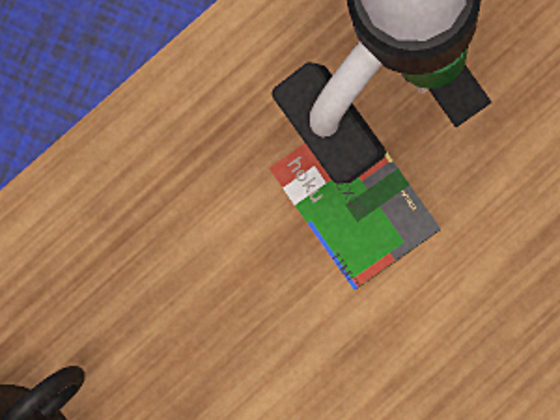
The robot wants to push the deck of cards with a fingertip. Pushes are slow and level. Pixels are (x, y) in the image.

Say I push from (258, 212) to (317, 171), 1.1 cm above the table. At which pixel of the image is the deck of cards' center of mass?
(355, 199)

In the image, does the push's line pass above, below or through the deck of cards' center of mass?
Above it

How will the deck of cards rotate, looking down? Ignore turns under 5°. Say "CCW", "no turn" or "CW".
CW
